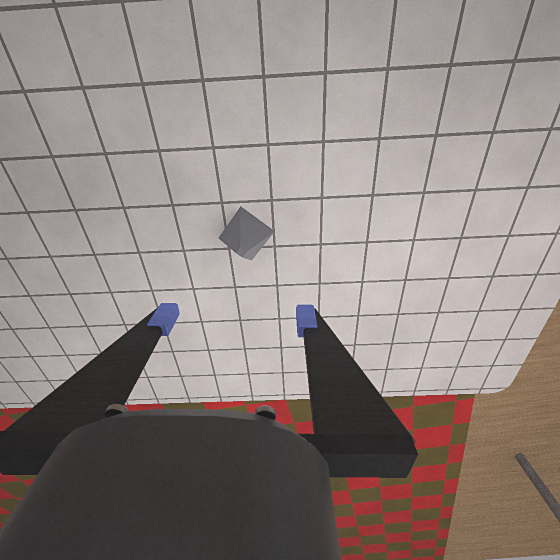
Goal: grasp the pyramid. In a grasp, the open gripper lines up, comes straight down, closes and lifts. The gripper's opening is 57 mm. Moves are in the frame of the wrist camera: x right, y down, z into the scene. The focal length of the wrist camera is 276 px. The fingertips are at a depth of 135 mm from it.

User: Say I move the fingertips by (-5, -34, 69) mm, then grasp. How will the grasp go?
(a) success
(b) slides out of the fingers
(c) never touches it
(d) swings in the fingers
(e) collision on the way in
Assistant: b

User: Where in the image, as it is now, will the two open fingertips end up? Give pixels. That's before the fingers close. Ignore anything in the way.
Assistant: (206, 252) and (283, 253)
